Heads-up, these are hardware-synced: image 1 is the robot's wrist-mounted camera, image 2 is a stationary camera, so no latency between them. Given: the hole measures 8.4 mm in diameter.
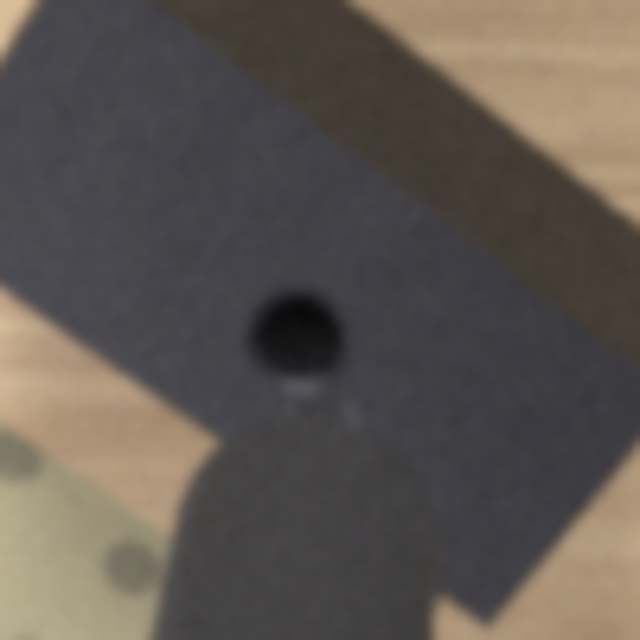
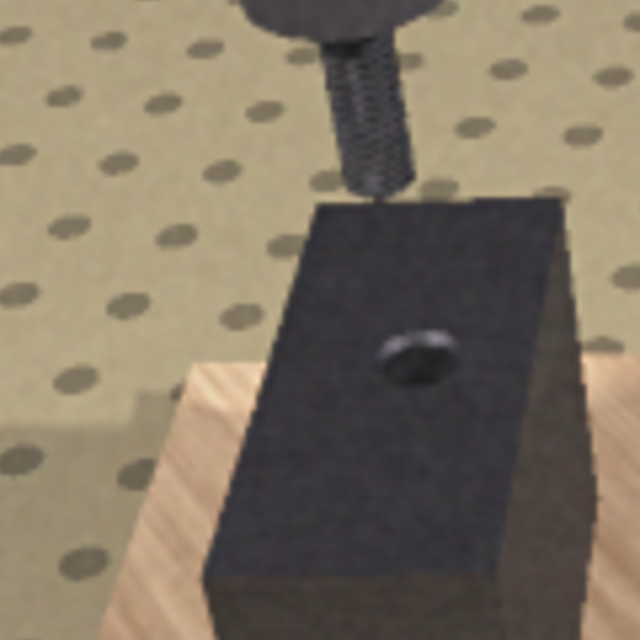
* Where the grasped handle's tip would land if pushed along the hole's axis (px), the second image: (408, 343)
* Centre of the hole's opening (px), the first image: (301, 341)
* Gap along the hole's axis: 21.7 mm
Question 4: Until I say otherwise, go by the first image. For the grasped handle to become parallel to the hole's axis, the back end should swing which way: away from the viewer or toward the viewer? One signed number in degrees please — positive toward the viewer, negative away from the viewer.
0
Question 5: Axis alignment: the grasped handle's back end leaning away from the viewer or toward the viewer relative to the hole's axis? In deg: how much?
0°
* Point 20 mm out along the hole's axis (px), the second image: (393, 209)
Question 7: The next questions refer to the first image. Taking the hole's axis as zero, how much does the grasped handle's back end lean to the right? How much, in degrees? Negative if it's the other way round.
0
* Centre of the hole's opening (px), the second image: (418, 359)
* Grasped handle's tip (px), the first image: (324, 434)
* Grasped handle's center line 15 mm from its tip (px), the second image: (359, 60)
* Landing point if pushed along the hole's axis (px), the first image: (337, 347)
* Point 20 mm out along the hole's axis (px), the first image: (286, 421)
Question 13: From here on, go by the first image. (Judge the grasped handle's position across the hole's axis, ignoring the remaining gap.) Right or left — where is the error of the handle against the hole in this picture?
Right
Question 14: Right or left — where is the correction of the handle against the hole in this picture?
Left
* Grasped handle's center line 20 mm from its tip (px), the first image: (310, 527)
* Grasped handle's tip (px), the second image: (380, 181)
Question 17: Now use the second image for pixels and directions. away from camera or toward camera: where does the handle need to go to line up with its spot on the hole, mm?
toward camera, 3.3 mm
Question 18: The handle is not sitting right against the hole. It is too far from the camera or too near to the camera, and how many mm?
Too far from the camera, by 3.3 mm.
